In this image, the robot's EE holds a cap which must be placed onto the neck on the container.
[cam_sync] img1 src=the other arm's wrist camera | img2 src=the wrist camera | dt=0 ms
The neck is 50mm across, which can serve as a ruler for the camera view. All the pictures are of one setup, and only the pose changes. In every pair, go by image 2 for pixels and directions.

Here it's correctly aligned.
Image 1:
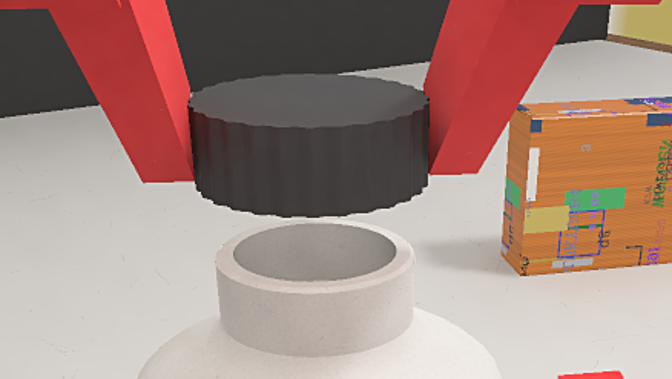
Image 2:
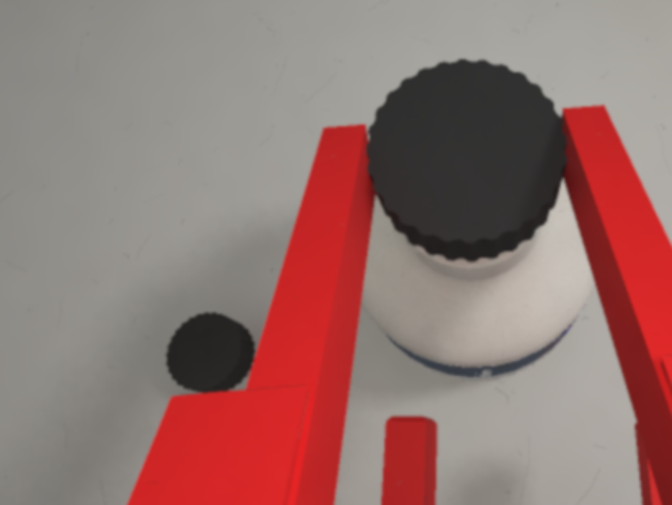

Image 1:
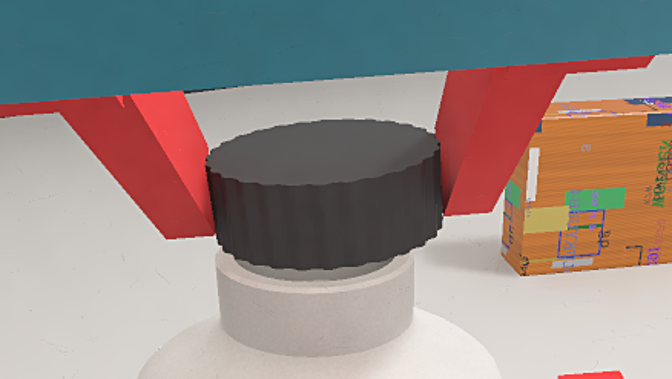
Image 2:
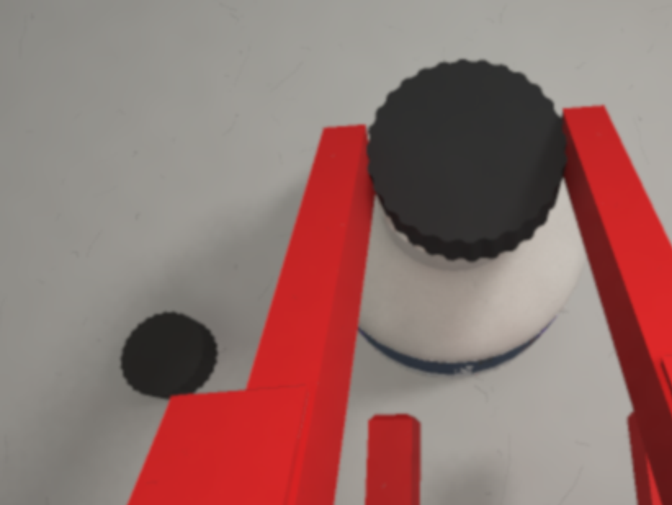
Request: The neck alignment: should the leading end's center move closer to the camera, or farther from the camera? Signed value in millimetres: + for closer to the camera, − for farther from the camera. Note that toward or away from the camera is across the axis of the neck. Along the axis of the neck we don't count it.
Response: -0.3

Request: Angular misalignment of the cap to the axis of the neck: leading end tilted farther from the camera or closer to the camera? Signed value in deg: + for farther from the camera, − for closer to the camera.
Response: 0.7

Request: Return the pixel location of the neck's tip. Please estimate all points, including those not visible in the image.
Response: [454, 177]

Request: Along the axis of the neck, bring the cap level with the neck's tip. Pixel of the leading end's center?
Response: [467, 179]

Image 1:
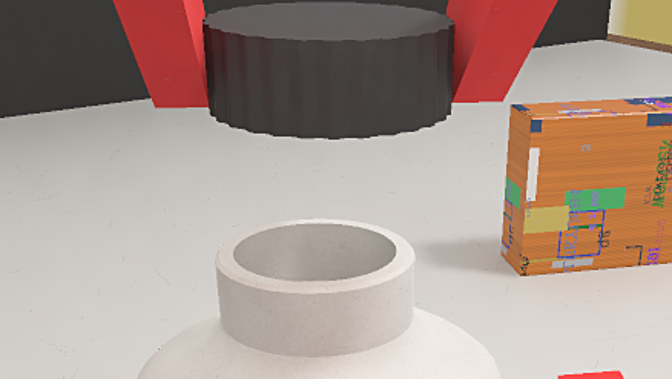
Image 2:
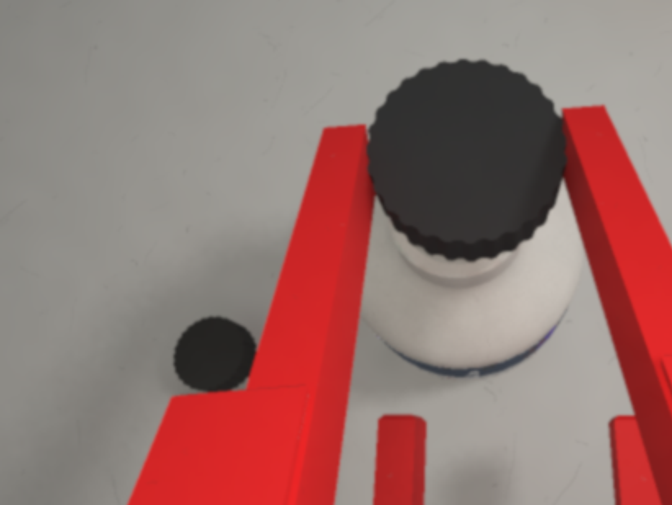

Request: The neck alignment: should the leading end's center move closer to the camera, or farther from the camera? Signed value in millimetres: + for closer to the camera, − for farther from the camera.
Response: -1.4

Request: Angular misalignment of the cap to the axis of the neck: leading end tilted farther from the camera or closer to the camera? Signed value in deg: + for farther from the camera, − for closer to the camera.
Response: 0.1

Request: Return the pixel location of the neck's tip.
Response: [457, 206]

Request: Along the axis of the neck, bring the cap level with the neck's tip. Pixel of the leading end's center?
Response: [471, 209]
